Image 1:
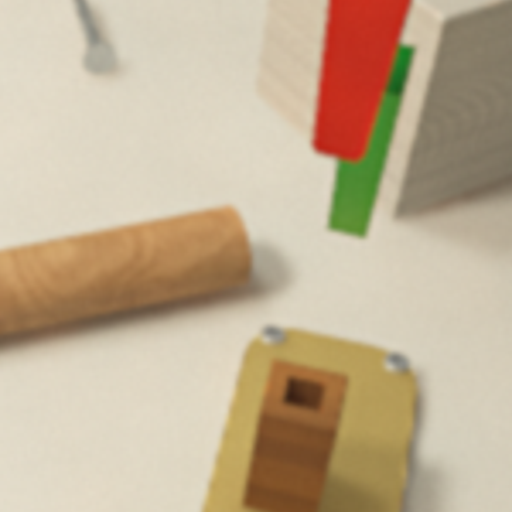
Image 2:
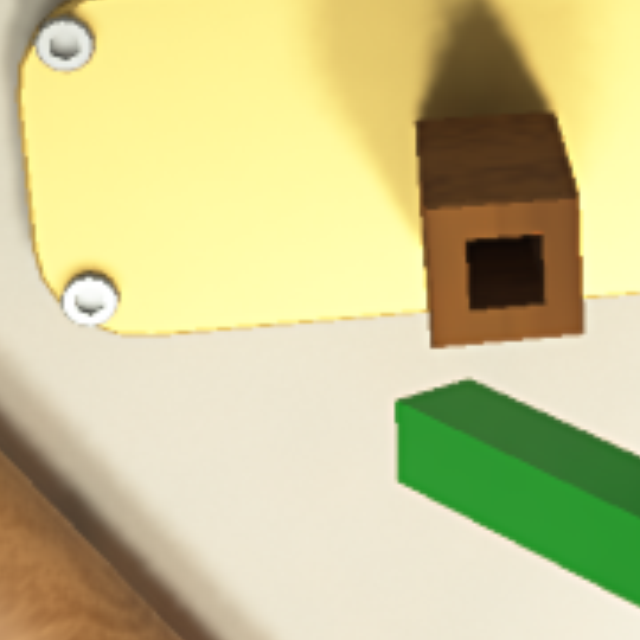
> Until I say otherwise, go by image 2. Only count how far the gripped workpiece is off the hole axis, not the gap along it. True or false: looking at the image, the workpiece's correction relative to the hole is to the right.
True
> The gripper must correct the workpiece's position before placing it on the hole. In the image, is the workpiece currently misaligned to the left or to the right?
To the left
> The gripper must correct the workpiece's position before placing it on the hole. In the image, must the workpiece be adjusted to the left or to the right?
To the right
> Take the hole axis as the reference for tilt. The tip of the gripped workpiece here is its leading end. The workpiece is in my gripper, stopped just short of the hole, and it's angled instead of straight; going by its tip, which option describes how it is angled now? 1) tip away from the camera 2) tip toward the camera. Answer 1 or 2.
2
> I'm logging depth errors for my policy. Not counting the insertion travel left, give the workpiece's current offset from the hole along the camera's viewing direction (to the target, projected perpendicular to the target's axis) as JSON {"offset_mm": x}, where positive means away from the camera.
{"offset_mm": -1.8}
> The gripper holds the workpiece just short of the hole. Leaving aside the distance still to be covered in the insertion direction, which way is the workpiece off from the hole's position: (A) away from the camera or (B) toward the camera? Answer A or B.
B
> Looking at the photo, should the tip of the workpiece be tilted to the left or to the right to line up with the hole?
To the right.
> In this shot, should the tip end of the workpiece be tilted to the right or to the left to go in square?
It should be tilted to the right.
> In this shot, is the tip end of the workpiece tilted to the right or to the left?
It's tilted to the left.
